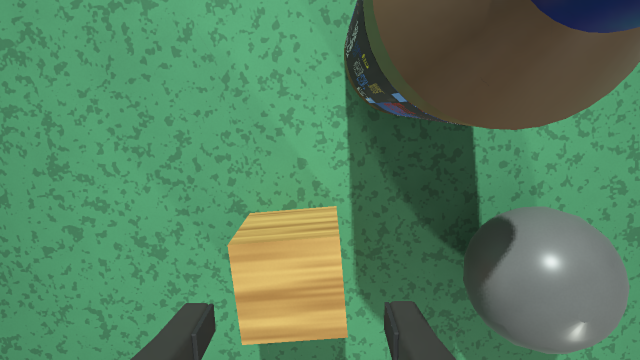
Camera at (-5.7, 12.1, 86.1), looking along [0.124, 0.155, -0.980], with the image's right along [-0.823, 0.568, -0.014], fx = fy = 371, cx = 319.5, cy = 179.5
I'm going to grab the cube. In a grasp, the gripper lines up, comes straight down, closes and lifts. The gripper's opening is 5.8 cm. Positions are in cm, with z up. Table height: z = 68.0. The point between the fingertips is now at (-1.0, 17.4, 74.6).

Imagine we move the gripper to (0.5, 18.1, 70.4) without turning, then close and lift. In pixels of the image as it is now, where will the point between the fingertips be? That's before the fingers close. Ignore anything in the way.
(287, 293)

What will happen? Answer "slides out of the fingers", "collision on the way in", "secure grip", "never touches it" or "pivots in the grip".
secure grip

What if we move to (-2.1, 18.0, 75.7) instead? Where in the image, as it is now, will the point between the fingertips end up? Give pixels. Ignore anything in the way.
(335, 333)
